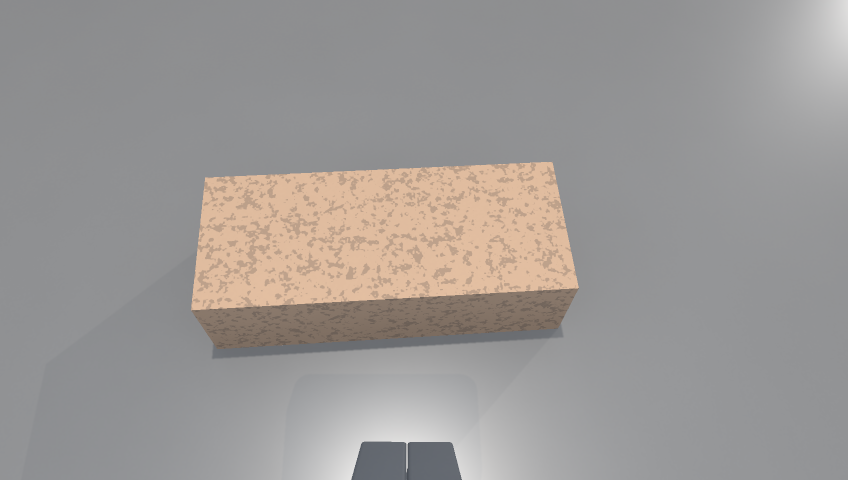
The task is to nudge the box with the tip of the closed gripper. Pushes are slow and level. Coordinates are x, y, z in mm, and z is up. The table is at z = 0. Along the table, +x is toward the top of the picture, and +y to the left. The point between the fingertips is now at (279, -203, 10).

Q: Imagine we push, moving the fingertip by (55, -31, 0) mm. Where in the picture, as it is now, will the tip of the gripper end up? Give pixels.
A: (525, 265)

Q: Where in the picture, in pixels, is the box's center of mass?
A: (385, 254)

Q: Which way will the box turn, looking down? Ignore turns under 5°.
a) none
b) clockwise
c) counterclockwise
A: c
